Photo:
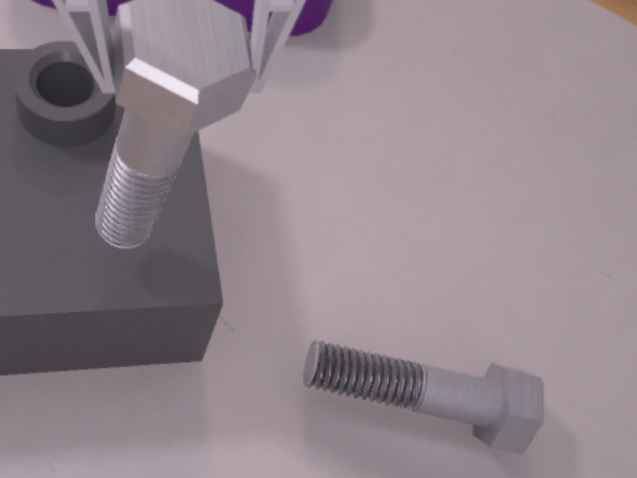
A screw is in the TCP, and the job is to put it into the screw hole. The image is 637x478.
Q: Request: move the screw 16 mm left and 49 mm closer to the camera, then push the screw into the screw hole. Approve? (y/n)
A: No. That move goes the wrong way. Swing the screw's back end 8° left, pivoting on its tip. Move the screw 16 mm left and 49 mm farther from the camera. Then guide it straight in.
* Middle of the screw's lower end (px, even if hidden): x=123, y=224
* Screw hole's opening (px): x=65, y=79
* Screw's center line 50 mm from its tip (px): x=164, y=108
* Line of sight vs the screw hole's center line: 40°
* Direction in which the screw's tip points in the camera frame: [-0.25, 0.42, 0.87]
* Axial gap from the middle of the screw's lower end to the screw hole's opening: 1 mm
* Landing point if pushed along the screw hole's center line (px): x=123, y=226
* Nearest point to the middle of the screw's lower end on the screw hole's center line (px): x=65, y=76
